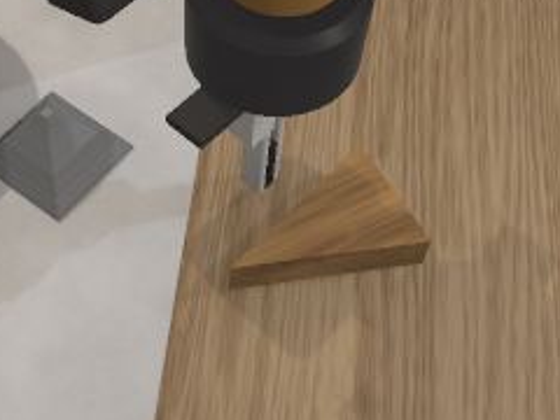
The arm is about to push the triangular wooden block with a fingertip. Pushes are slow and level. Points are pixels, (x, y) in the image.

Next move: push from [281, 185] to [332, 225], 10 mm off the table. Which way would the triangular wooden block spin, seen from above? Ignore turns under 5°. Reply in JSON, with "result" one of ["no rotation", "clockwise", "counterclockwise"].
{"result": "no rotation"}
